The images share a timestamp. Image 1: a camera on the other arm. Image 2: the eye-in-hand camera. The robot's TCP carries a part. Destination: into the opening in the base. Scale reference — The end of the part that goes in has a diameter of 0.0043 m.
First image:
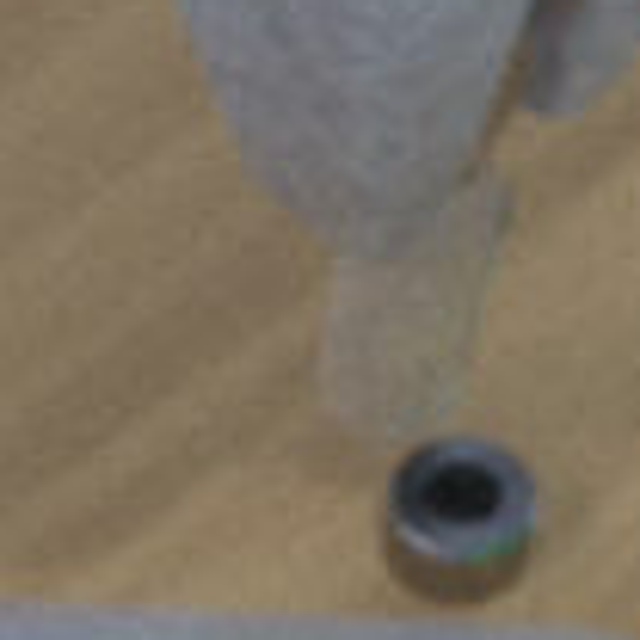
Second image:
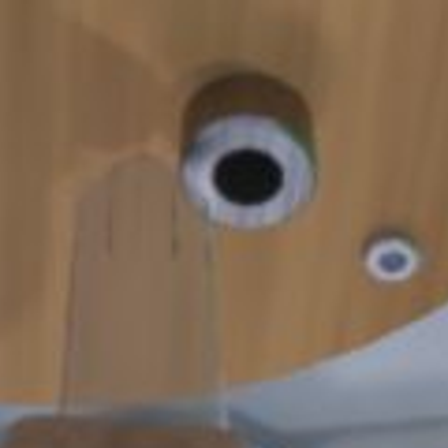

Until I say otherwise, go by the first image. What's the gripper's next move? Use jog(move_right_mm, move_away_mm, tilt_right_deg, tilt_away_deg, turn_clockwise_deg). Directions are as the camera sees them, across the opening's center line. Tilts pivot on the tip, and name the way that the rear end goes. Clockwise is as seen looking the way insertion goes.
jog(5.9, -4.2, -3, 2, 0)
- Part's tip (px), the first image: (380, 423)
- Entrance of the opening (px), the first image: (464, 493)
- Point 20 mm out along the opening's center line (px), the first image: (499, 299)
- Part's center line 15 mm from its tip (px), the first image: (412, 287)
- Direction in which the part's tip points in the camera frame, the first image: [-0.08, 0.45, 0.89]
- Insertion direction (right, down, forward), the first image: [-0.03, 0.49, 0.87]
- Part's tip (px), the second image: (142, 173)
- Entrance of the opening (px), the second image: (247, 177)
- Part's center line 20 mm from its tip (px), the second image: (141, 404)
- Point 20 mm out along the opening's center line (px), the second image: (252, 410)
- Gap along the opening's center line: 0 mm
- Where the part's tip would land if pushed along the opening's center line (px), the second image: (142, 171)
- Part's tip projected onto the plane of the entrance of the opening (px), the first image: (380, 425)
